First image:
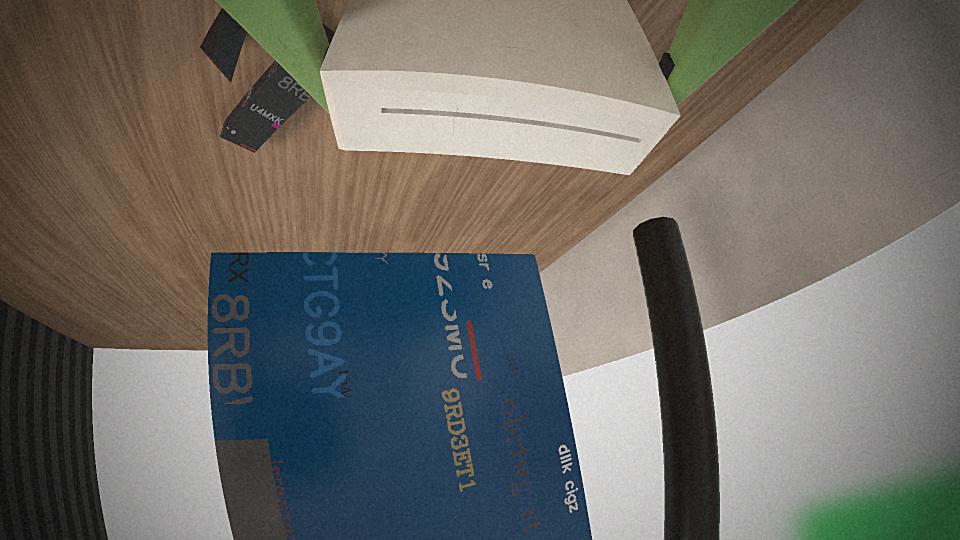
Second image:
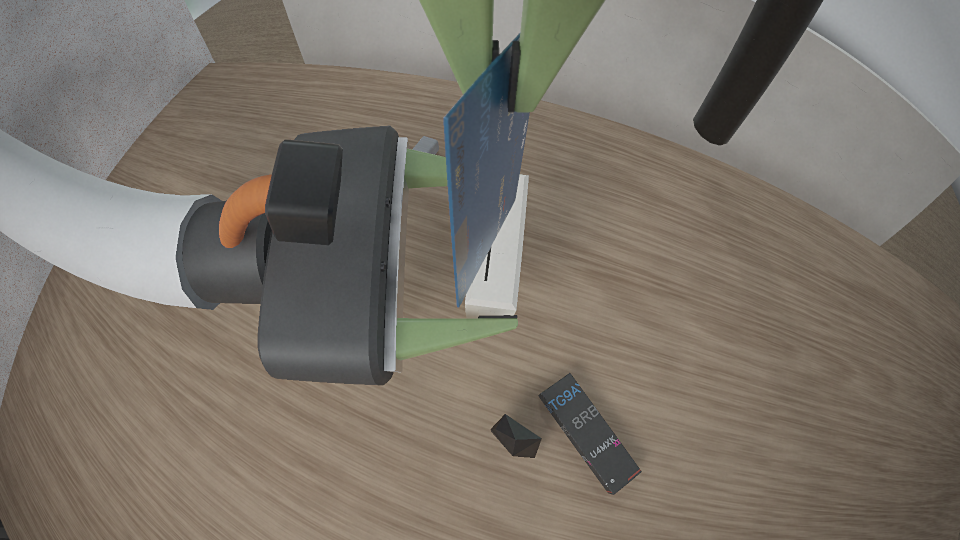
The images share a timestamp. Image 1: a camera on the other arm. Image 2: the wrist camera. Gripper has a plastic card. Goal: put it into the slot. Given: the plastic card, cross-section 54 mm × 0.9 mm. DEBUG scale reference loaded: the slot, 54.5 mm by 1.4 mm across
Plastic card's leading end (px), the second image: [488, 249]
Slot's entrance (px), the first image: [521, 121]
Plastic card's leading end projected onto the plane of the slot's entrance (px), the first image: [405, 110]
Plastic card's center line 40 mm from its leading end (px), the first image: [430, 520]
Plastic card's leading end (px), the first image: [389, 253]
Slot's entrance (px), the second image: [492, 227]
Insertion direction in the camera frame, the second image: [-0.01, 0.30, 0.95]
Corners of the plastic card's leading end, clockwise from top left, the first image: [220, 251], [528, 253], [525, 255], [221, 254]
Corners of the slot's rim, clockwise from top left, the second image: [496, 181], [499, 181], [487, 279], [484, 279]

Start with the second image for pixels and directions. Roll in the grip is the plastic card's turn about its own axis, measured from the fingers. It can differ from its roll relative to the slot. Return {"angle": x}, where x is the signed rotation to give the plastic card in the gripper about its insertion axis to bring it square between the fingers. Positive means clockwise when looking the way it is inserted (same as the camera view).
{"angle": -25}

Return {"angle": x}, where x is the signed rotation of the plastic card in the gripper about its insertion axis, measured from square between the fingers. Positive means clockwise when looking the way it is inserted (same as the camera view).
{"angle": 25}
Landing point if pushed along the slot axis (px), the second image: [486, 271]

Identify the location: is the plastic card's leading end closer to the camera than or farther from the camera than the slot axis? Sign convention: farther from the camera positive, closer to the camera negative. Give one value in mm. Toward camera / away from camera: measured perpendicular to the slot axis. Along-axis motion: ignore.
-22.5

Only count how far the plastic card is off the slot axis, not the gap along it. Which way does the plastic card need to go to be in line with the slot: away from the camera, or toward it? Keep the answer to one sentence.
It needs to go away from the camera.
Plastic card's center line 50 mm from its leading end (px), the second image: [496, 160]
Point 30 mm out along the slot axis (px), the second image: [495, 198]
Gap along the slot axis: 29.3 mm

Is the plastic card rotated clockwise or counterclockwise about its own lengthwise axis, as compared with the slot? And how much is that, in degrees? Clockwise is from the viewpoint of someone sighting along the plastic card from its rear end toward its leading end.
Clockwise, 18°

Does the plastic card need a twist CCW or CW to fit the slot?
It needs an 18° twist CCW.

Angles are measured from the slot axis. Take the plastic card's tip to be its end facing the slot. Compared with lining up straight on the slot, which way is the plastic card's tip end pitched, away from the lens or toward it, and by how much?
Toward the lens, 10°

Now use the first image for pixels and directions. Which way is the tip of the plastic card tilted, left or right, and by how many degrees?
Left, 10 degrees
